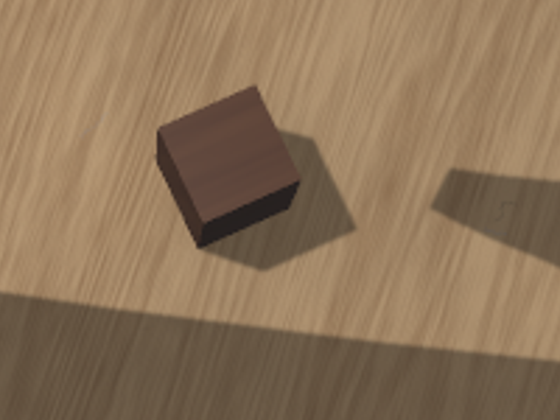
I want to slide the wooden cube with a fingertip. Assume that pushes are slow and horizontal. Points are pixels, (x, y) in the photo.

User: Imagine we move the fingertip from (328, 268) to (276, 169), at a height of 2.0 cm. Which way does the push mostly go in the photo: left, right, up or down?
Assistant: up

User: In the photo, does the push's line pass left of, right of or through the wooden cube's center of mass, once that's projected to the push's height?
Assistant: Right of it

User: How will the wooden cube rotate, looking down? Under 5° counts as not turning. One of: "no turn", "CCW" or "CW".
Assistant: CCW
